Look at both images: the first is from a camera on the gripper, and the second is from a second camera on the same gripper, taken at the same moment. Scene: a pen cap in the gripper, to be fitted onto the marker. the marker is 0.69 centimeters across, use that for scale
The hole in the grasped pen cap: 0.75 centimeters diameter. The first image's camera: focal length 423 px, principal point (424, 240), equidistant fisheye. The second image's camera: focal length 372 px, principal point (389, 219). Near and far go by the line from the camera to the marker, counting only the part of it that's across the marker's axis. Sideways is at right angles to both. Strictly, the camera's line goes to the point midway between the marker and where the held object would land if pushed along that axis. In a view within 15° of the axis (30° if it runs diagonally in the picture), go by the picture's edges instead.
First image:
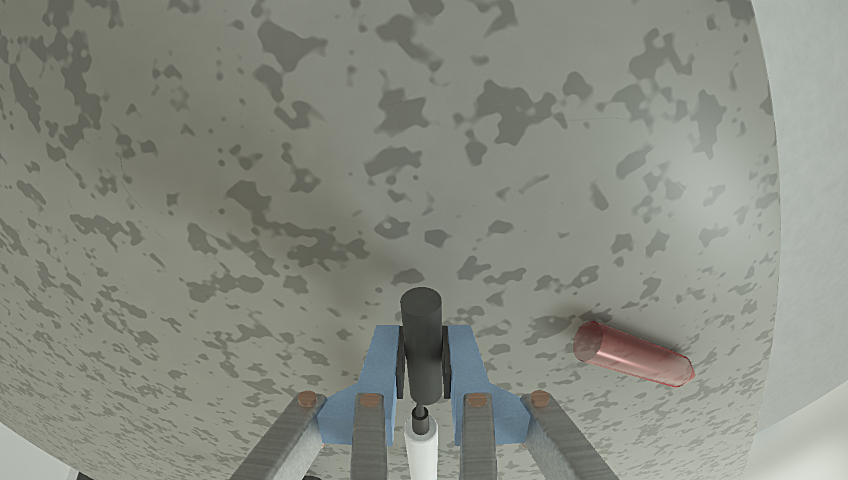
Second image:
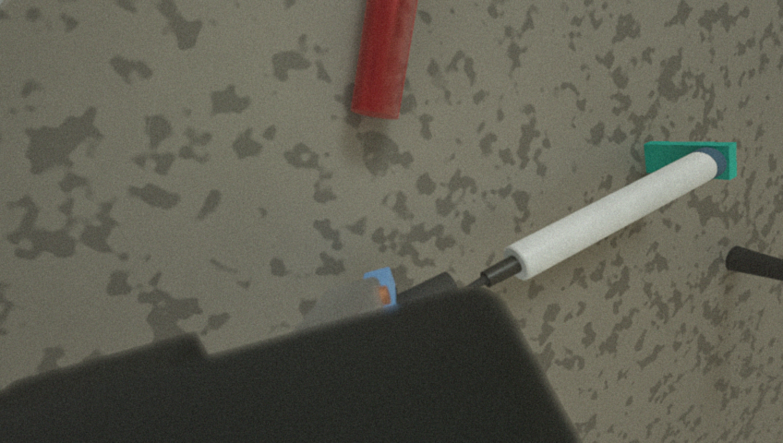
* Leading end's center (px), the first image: (426, 392)
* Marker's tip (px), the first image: (419, 402)
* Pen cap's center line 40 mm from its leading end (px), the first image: (421, 315)
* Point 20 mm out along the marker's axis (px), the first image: (417, 372)
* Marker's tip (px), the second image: (464, 290)
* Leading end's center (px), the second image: (452, 285)
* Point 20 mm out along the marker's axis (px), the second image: (415, 316)
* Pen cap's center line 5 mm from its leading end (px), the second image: (440, 291)
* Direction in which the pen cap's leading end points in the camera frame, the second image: [0.90, -0.39, 0.19]
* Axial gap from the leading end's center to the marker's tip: 2.9 mm
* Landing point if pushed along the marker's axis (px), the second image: (459, 282)
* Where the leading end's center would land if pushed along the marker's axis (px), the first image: (426, 396)
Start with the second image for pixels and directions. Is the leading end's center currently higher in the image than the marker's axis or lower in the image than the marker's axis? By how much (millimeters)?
Higher, 3.4 mm
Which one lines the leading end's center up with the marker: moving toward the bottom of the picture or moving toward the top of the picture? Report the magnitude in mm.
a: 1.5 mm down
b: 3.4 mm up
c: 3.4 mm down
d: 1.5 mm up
c
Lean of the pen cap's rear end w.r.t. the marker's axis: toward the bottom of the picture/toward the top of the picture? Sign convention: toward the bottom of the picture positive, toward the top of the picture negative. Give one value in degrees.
-1.1
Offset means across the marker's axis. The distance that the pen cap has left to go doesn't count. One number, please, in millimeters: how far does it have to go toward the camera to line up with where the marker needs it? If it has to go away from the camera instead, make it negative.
+0.7 mm
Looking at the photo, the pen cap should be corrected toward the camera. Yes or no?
Yes
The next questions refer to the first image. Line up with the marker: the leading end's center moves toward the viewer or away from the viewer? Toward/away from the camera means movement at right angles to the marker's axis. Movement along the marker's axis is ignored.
Toward
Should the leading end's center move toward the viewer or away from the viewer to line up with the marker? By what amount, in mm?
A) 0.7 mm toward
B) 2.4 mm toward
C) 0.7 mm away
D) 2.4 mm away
B
